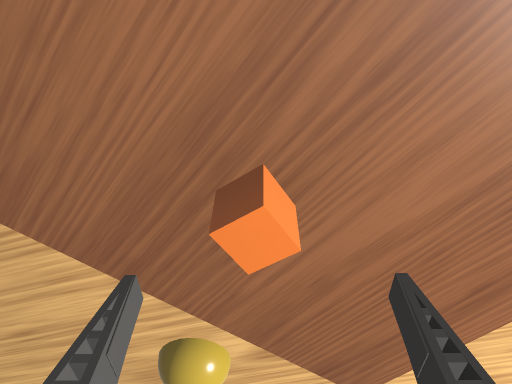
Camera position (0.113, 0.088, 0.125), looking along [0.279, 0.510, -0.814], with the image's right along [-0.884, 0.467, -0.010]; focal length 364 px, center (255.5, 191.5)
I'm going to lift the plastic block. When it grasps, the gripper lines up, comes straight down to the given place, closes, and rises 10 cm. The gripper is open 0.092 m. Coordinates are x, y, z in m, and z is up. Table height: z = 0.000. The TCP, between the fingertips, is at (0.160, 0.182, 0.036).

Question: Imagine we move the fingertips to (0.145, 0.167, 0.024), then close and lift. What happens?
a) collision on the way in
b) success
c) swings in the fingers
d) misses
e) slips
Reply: b

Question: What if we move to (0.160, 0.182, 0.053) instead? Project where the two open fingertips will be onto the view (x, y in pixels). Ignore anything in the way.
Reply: (126, 328) and (407, 327)
